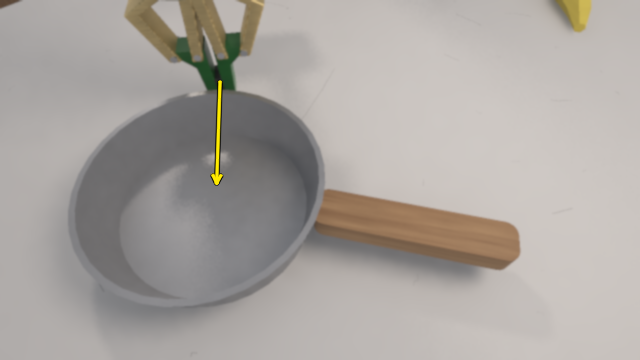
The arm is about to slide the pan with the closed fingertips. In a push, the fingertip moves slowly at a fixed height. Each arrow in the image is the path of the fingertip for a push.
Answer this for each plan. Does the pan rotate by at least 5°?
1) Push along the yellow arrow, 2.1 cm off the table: No.
